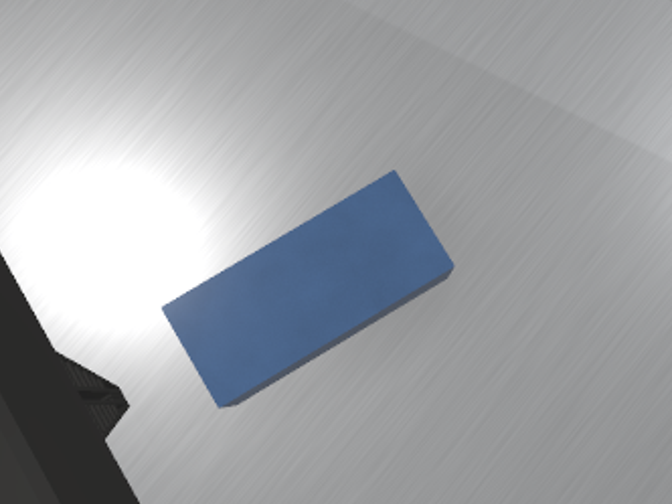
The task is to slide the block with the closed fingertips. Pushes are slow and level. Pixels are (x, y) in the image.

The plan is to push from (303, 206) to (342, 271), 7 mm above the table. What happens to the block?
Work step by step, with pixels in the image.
In the image, it goes mostly down.
The center of mass is at (312, 292). Projected to the push's height, it's at (315, 295).
The push's line passes right of the center of mass.
Pushing down, right of the center of mass, turns it clockwise.
Answer: It slides, and turns clockwise by about 25° (seen from above).
